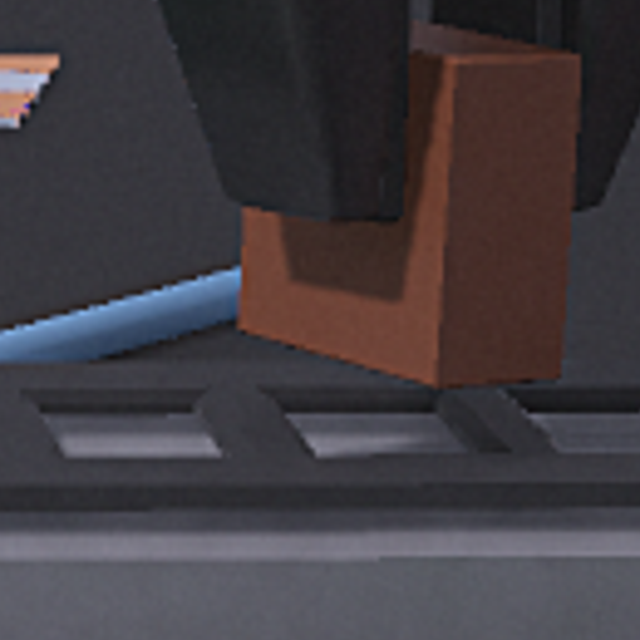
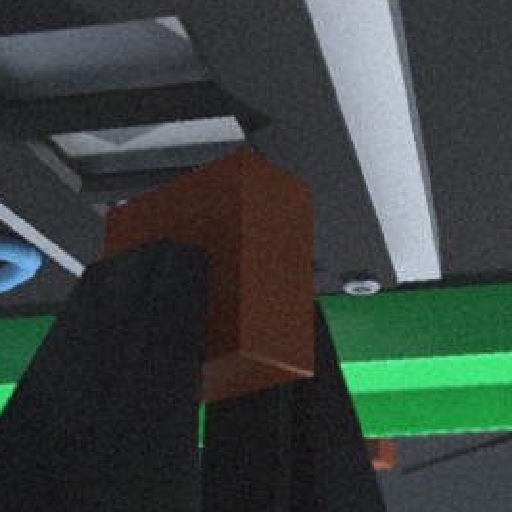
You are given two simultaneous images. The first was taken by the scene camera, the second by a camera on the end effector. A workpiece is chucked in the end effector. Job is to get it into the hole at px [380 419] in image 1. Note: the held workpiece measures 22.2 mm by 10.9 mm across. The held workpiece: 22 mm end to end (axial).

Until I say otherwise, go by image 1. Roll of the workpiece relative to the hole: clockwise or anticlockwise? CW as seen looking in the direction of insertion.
anticlockwise

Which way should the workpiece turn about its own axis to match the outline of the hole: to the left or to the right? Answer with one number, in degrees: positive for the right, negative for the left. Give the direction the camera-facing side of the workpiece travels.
-29

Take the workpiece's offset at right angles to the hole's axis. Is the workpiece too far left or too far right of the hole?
right

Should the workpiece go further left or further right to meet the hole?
left

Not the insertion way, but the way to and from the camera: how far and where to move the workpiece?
6.6 mm farther from the camera

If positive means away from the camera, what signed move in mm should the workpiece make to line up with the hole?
+6.6 mm

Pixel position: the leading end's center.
(396, 357)

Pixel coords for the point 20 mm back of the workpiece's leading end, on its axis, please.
(414, 70)

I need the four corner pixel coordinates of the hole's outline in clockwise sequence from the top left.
(276, 390), (435, 389), (490, 449), (323, 450)

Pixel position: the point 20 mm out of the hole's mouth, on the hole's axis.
(385, 137)

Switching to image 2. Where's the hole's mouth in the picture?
(152, 157)

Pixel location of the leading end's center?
(207, 197)

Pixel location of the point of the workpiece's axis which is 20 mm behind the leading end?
(203, 364)

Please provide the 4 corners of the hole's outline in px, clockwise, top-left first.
(35, 143), (233, 123), (260, 171), (82, 188)

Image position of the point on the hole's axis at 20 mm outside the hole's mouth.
(147, 321)

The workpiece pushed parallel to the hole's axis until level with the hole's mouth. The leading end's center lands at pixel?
(207, 152)

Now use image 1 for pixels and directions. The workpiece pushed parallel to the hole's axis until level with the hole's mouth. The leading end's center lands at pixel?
(395, 437)
